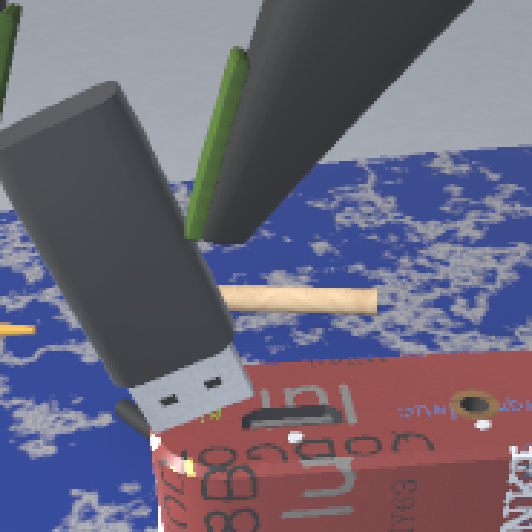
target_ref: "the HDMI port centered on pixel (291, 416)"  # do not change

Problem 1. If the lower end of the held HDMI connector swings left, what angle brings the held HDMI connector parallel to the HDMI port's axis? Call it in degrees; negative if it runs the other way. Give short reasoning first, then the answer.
Lower end at (204, 406)
30 mm back along its center line: (102, 215)
If it were straight, that would be at (190, 193)
The difference has a component of 88.5 px left
At about 8.63 px/mm, that's 88.5 / 8.63 = 10.3 mm
Its rear end leans asin(10.3 / 30) = 20° that way, so its lower end points right
=> 20
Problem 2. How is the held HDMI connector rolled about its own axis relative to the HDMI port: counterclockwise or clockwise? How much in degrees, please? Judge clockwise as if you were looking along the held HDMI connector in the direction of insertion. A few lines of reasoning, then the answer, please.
Across its lower end, its midline runs from (155, 425) to (253, 386)
Matched to the HDMI port, that would run from (155, 424) to (253, 387)
So it's rolled about 1° counterclockwise
=> counterclockwise, 1°
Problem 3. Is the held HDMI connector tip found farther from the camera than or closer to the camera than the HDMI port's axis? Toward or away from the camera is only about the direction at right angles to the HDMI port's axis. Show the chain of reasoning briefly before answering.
Lower end at (204, 406), HDMI port at (291, 416)
Gap along the axis ≈ 6.4 mm
Pushed straight in, it lands at (207, 445)
Its miss has a component of 23.9 px closer to the camera
Scale that way ≈ 4.35 px/mm
Offset = 23.9 / 4.35 = 5.5 mm
=> closer
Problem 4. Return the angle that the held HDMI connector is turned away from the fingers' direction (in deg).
36°
